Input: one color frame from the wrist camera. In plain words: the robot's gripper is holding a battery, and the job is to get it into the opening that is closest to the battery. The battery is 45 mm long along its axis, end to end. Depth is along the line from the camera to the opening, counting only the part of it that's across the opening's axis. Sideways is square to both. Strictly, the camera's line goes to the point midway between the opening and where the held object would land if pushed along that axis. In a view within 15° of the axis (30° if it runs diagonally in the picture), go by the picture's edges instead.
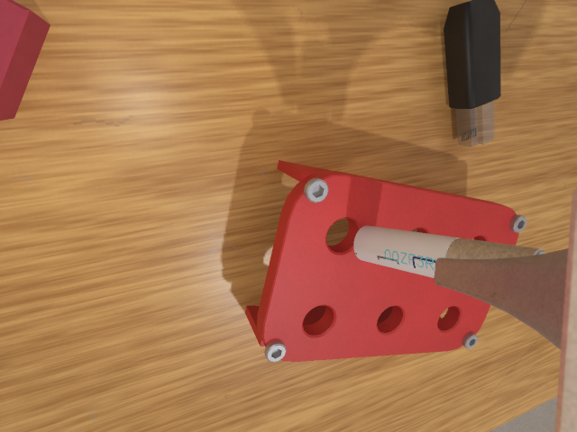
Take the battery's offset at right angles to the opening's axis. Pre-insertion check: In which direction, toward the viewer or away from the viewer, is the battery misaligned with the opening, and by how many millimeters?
Away from the viewer, 5.9 mm
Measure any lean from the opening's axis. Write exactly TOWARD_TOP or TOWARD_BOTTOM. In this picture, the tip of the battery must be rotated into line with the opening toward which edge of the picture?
TOWARD_TOP
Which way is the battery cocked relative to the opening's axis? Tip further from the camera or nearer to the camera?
nearer
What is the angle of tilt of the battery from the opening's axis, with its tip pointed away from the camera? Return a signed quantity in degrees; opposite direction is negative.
-5
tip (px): (365, 242)
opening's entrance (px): (343, 236)
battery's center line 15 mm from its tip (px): (409, 251)
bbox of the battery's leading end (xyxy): [353, 226, 376, 259]
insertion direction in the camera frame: [-0.36, -0.31, 0.88]
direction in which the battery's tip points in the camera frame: [-0.59, -0.09, 0.81]
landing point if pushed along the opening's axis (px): (360, 239)
